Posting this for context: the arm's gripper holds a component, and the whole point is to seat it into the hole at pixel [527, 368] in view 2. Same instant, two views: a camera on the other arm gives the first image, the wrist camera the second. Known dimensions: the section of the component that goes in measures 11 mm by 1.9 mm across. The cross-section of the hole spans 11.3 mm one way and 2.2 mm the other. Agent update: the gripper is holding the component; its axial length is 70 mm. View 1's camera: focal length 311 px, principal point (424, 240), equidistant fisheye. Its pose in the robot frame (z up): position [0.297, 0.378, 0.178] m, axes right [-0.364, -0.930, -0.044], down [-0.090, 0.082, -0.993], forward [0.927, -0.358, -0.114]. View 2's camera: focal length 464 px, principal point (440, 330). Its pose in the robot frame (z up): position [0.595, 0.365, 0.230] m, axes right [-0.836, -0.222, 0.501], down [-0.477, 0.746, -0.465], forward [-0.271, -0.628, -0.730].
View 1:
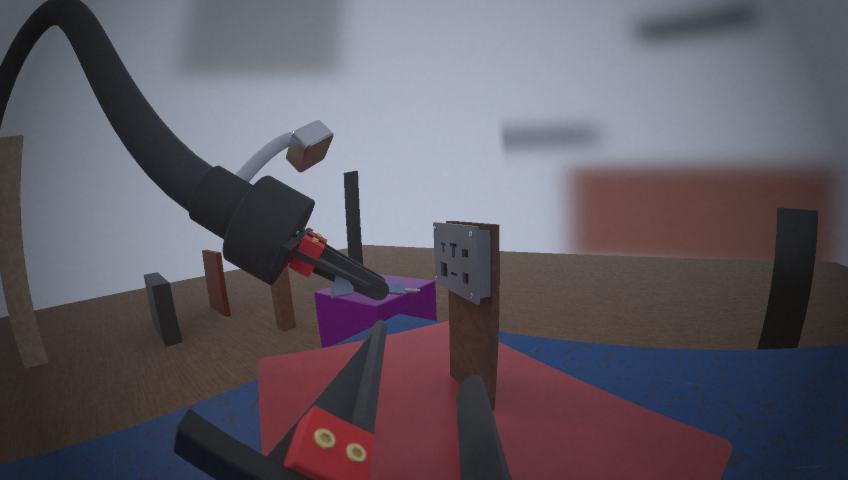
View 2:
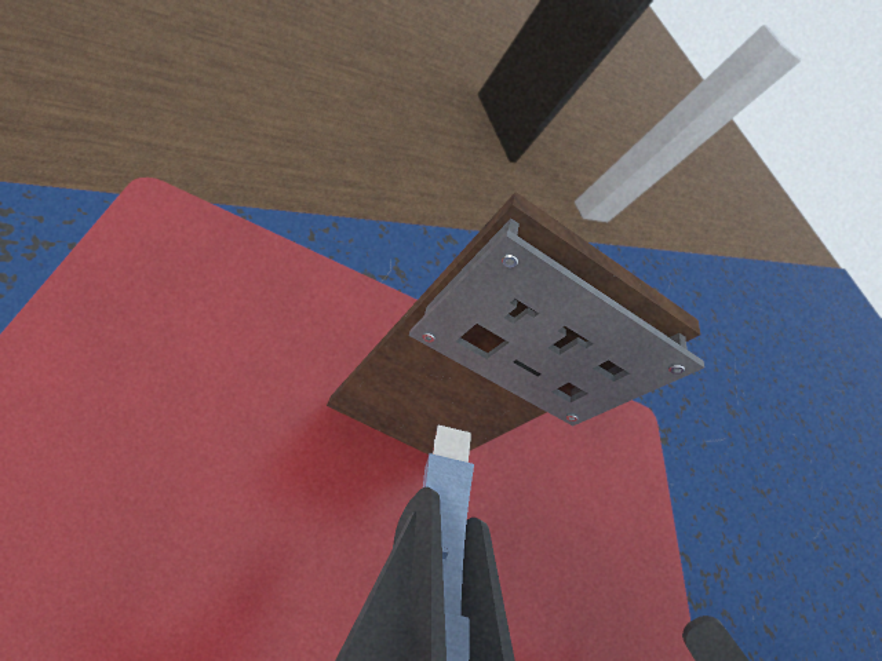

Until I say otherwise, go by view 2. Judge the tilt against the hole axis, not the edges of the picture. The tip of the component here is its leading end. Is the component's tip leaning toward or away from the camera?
It's leaning away from the camera.

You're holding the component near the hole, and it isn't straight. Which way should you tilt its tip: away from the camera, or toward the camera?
toward

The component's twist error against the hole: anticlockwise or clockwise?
The twist error is anticlockwise.

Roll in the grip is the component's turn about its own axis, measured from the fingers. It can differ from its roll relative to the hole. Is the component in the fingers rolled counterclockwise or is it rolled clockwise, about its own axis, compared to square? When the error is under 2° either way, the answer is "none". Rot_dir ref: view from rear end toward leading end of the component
counterclockwise

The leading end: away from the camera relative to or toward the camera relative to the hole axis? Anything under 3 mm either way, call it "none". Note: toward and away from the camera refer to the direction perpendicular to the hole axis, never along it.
away

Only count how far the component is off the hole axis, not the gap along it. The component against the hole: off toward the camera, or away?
away

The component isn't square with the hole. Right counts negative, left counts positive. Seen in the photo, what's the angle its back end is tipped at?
-5.0°

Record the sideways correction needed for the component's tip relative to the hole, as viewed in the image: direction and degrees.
Right, 5.0°

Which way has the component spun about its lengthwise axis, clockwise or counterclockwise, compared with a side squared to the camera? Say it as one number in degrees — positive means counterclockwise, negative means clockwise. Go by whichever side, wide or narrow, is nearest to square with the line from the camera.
-8.4
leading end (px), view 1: (417, 290)
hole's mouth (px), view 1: (454, 273)
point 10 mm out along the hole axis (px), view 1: (443, 275)
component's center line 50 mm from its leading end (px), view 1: (358, 286)
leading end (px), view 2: (454, 430)
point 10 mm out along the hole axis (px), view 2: (524, 392)
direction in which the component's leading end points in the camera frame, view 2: [0.13, -0.63, 0.76]
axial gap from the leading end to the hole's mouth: 26.9 mm
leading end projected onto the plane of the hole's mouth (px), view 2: (469, 364)
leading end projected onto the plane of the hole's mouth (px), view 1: (446, 286)

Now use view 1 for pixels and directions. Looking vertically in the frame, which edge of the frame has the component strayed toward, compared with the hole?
The bottom edge

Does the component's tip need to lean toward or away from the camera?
It needs to lean toward the camera.

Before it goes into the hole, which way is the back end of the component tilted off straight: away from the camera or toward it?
The back end is tilted 2.4° toward the camera.
